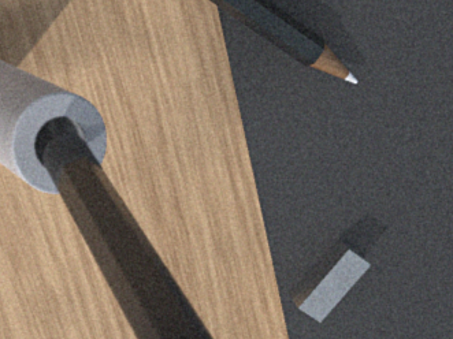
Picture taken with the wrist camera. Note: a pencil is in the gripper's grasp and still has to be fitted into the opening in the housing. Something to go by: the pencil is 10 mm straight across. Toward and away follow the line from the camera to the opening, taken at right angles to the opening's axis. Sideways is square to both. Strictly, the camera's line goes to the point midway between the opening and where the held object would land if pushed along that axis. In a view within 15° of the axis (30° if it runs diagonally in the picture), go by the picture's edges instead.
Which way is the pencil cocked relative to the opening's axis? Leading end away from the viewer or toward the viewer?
away
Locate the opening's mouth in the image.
(60, 144)
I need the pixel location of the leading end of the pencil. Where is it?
(65, 154)
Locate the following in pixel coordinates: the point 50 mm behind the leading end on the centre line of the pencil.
(131, 266)
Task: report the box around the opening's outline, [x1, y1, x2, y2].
[34, 116, 86, 171]
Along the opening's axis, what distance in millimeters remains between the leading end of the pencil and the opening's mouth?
3.4 mm
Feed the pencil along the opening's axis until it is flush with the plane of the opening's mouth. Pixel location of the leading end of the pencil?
(59, 151)
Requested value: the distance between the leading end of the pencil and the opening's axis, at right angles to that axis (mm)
1.4 mm
